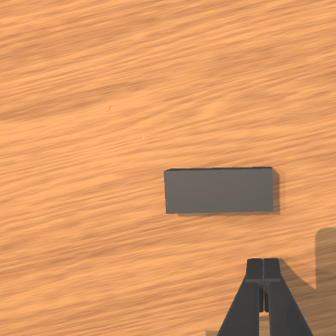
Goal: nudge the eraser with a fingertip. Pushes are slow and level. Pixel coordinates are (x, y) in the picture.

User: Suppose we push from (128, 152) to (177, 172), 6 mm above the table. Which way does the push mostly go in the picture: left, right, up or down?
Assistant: right

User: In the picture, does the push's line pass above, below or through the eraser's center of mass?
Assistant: Through it

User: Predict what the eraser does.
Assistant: It slides along with almost no turn.
